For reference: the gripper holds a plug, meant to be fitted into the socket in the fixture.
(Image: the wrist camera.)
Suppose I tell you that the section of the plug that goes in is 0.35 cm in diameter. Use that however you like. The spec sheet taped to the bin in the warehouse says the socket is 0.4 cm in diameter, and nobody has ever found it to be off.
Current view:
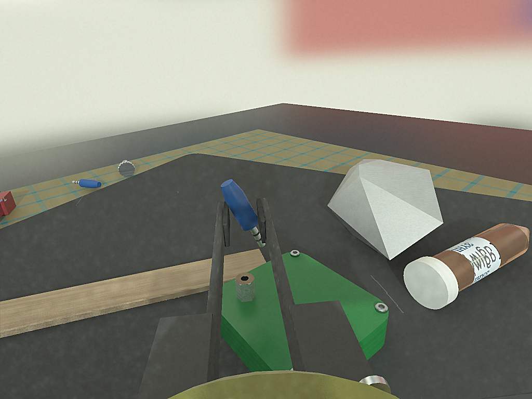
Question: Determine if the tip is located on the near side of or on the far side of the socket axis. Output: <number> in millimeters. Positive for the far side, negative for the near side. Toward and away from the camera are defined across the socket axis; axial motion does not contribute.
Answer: 5
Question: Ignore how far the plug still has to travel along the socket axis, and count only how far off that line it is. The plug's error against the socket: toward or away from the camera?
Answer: Away
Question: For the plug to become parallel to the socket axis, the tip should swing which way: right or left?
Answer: Left
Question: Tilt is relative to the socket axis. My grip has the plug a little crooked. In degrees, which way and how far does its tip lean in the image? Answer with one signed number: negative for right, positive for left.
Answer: -23°
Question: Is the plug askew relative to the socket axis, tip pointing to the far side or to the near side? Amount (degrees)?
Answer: Far side, 1°
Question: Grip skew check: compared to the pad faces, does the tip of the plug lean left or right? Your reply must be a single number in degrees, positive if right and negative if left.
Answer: 23
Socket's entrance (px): [244, 278]
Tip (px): [262, 245]
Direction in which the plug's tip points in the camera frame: [0.44, 0.80, 0.40]
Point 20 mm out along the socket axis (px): [241, 245]
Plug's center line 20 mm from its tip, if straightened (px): [260, 210]
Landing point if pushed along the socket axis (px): [264, 270]
